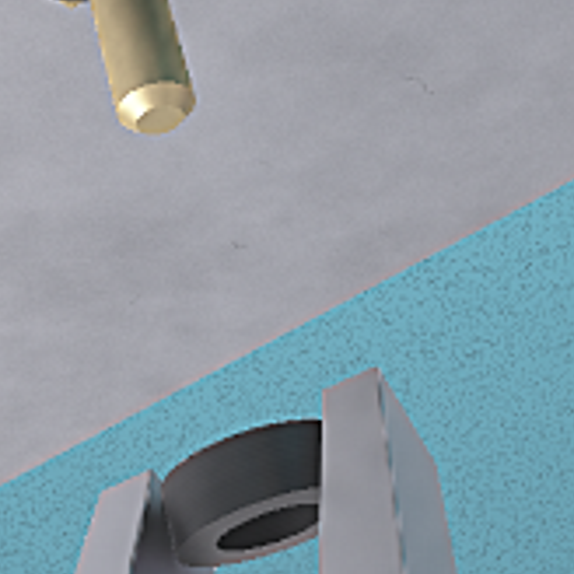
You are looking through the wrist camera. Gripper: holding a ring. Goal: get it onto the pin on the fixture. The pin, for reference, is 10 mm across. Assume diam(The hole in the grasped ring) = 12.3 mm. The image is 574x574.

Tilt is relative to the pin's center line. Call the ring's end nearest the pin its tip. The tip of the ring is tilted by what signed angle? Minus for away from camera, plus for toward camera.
+3°
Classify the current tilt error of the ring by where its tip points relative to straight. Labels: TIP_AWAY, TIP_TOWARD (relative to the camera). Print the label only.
TIP_TOWARD
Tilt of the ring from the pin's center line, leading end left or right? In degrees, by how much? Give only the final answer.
Left, 1 degree
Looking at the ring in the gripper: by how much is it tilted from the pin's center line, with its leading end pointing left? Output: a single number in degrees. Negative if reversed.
1
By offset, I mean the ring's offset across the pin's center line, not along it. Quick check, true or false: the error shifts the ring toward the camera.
False
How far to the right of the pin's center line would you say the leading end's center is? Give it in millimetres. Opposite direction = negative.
0.5
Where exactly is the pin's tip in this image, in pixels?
[160, 120]
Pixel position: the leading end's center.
[253, 460]
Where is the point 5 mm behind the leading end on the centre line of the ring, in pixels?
[266, 505]
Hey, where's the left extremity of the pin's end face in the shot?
[136, 126]
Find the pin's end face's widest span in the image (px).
48 px
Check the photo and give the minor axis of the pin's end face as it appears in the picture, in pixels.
28 px
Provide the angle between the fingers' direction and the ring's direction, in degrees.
40 degrees
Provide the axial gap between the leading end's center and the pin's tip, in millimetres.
44.2 mm
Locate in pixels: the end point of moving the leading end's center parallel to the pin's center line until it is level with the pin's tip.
[168, 134]
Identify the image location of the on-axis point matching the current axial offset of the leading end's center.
[245, 450]
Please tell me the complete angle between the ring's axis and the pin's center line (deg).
3 degrees
